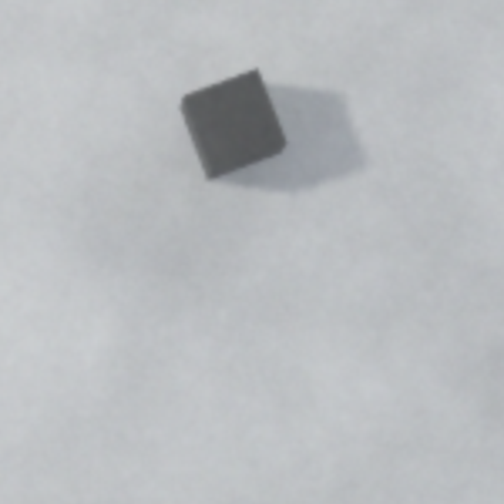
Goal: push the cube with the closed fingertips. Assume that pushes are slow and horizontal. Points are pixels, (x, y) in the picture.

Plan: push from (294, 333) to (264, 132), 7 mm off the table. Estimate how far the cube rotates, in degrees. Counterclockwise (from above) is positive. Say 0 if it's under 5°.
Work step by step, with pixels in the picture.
In the picture, it goes mostly up.
The center of mass is at (232, 125).
The push's line passes right of the center of mass.
Pushing up, right of the center of mass, turns it counterclockwise.
Answer: 32
